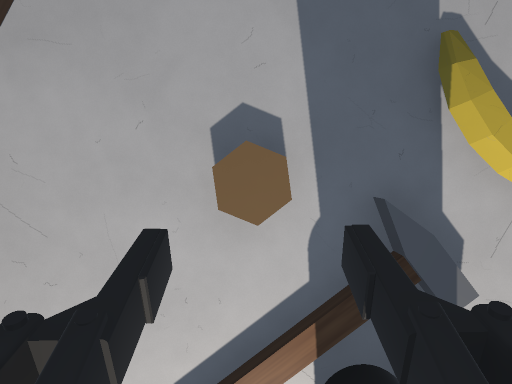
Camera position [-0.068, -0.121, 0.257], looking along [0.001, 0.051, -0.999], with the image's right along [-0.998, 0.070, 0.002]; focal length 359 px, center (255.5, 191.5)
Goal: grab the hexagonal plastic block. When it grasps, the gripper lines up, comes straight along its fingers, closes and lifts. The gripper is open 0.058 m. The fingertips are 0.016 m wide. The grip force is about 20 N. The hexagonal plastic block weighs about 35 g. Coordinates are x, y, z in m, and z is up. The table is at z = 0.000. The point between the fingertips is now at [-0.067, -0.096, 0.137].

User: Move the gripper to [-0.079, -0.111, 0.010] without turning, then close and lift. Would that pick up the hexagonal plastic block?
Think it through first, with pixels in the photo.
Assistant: Open fingertips: [229, 187] and [314, 185]
Their height above the table: 0.010 m
Way in: a finger hits the hexagonal plastic block at [217, 204].
Answer: No

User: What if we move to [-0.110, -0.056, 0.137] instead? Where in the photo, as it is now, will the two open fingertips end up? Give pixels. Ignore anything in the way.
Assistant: [305, 357] and [474, 354]

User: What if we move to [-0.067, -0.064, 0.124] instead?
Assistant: [185, 325] and [339, 322]

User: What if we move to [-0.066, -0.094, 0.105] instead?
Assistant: [186, 239] and [322, 237]

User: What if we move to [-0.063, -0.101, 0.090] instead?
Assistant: [185, 219] and [309, 216]
